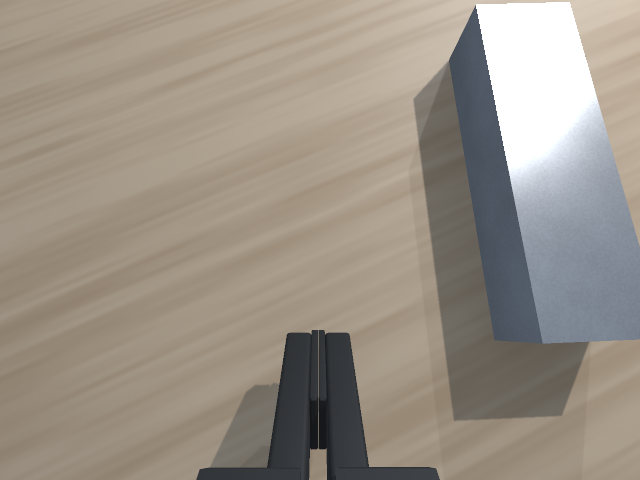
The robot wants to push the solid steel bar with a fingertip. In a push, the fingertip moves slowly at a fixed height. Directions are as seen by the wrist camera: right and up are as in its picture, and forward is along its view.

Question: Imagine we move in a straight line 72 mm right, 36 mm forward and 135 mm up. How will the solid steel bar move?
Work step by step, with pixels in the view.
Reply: The push goes from [318, 351] to [486, 8].
In the view, it goes mostly up.
The center of mass is at [532, 167].
The push's line passes left of the center of mass.
Pushing up, left of the center of mass, turns it clockwise.
Answer: It slides, and turns clockwise by about 15° (seen from above).

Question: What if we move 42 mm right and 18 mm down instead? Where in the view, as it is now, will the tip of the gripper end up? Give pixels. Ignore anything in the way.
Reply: [447, 407]

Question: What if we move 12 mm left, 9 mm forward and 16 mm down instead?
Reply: [284, 390]

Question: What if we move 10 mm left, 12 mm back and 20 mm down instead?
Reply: [281, 434]

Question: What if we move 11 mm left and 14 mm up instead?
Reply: [283, 307]
